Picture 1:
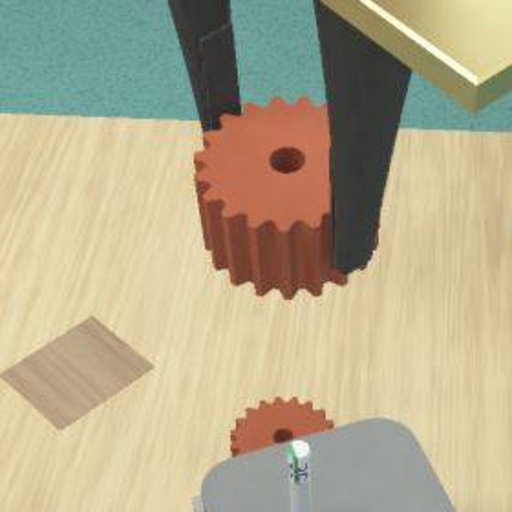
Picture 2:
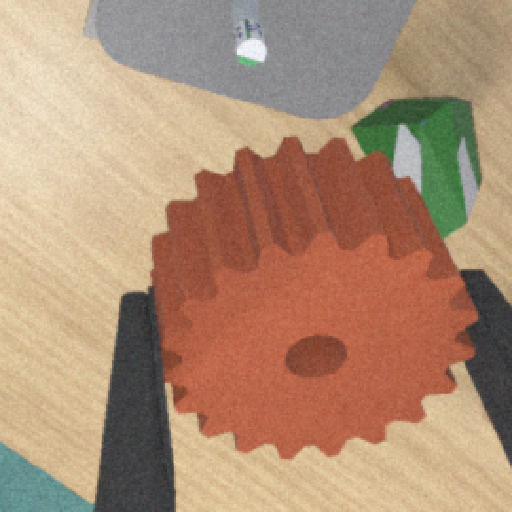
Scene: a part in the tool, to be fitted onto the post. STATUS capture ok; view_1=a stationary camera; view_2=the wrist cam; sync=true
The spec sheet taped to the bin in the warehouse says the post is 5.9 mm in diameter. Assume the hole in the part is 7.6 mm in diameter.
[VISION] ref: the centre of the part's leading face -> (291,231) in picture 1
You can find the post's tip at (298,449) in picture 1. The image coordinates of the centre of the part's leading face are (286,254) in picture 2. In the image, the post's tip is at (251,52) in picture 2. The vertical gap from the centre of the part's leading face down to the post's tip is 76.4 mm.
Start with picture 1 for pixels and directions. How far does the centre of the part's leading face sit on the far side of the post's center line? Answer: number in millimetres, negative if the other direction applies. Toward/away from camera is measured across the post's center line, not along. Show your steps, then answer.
Picture 1: leading end at (291,231), post at (298,449)
Picture 2: leading end at (286,254), post at (251,52)
Let g be the gap along the axis, d the offset away from picture 1's camera, and s the offset to the right in picture 1
s ≈ 0.6 mm
In picture 1 it looks 47.7 mm out along the axis: 0.62 g + 0.78 d = 47.7
In picture 2 it looks 28.3 mm out along the axis: 0.37 g - 0.67 d - 0.64 s = 28.3
Solving: g = 77.2 mm, d = -0.2 mm
So: -0.2

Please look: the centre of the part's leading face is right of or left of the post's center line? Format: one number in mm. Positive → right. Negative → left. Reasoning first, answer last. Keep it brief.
Leading end at (291,231), post at (298,449)
Gap along the axis ≈ 76.4 mm
Pushed straight on, it lands at (300,449)
Its miss has a component of 2.1 px right
Scale that way ≈ 3.71 px/mm
Offset = 2.1 / 3.71 = 0.6 mm
So: 0.6

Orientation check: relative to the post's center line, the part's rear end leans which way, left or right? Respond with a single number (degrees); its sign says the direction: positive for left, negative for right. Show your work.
Leading end at (291,231)
20 mm back along its center line: (287,164)
If it were straight, that would be at (288,156)
The difference has a component of 1.2 px left
At about 4.89 px/mm, that's 1.2 / 4.89 = 0.2 mm
Its rear end leans asin(0.2 / 20) = 1° that way, so its leading end points right
So: 1

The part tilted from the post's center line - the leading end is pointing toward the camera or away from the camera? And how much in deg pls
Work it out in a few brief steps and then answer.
If it were straight, the part would be seen about 49° from end-on
It's seen about 42° from end-on
Its rear end leans 49 - 42 = 7° toward the camera, so its leading end points away from the camera
So: 7 degrees away

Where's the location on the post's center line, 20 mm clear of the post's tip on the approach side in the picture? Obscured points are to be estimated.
(296,400)

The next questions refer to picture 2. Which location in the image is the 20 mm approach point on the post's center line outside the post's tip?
(257,93)

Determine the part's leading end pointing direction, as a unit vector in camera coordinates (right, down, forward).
[0.03, -0.64, 0.77]

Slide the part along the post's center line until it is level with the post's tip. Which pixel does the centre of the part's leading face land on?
(253,50)
